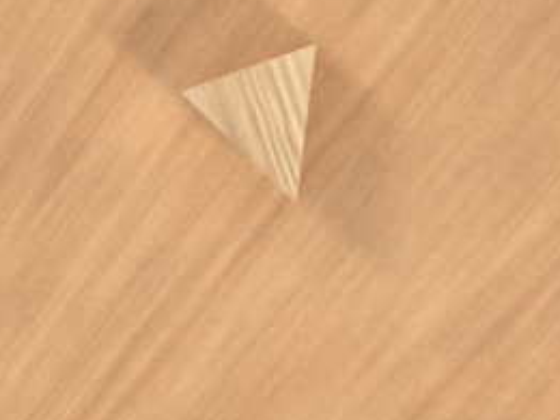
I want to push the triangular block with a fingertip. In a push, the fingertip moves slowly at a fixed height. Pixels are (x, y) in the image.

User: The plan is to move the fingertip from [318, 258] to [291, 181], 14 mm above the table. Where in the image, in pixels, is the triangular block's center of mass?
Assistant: [266, 111]

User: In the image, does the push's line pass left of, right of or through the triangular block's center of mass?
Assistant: Through it

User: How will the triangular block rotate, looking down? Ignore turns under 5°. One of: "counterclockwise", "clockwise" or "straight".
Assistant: straight
